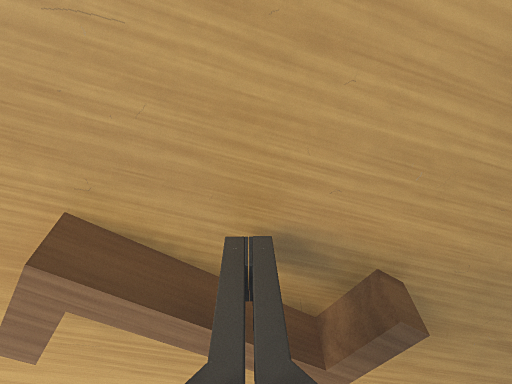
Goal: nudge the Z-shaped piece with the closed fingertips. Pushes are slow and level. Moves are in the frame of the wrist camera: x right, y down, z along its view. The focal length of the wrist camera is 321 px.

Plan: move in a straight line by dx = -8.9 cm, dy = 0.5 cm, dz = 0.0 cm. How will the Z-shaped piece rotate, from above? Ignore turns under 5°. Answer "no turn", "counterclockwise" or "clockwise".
counterclockwise
